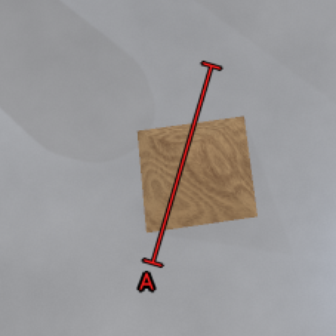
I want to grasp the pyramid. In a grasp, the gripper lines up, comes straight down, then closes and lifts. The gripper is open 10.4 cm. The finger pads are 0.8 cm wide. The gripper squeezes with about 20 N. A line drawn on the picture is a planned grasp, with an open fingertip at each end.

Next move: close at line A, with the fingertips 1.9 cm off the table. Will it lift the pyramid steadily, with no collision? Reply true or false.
false
